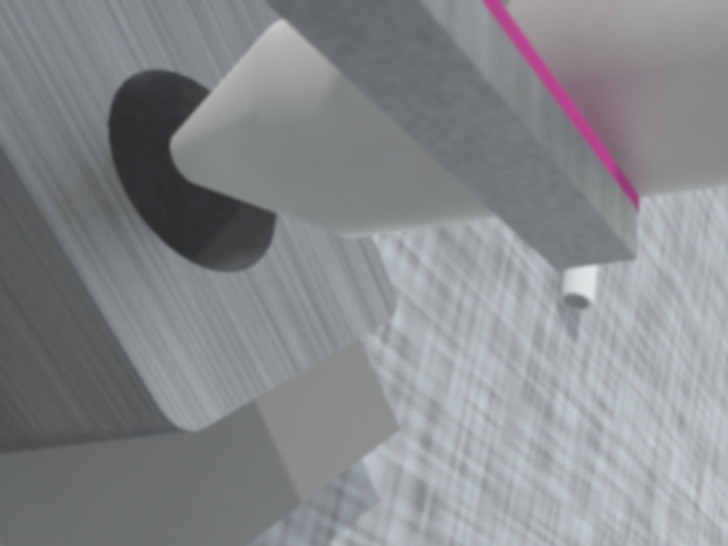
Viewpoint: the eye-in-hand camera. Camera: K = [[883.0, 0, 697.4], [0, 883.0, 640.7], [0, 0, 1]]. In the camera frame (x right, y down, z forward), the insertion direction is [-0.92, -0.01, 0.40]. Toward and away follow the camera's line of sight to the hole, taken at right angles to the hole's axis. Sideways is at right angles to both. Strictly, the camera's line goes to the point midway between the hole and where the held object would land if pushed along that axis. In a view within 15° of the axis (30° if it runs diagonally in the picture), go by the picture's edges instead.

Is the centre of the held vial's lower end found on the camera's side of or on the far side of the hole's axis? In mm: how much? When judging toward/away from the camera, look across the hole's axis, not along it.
Camera's side, 3.1 mm
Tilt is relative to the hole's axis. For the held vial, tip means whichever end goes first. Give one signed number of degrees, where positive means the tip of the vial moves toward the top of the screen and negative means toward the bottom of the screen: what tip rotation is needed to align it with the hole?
-4
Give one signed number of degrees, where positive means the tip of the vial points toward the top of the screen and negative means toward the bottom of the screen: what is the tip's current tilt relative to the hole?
4
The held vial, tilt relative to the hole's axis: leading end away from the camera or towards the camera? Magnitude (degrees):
Towards, 6 degrees
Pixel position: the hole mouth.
[199, 175]
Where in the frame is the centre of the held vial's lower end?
[189, 158]
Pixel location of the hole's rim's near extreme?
[128, 197]
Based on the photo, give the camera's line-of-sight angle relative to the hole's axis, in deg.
43 degrees
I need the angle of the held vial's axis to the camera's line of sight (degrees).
49 degrees
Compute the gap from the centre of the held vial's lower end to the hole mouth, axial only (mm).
3.0 mm
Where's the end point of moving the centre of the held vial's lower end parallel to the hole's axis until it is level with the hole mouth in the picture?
[174, 162]
